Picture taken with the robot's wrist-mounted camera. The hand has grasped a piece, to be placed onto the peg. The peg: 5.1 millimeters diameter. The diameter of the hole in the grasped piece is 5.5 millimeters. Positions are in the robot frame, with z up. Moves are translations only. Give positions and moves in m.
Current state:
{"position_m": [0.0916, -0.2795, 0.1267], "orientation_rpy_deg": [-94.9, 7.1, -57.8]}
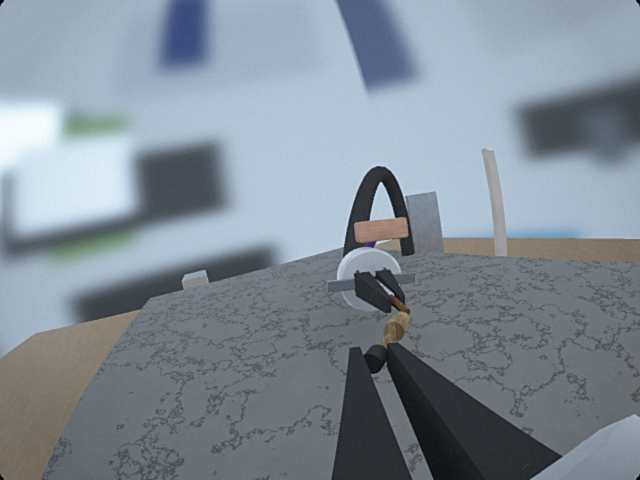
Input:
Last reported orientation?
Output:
[-94.9, 7.1, -57.8]
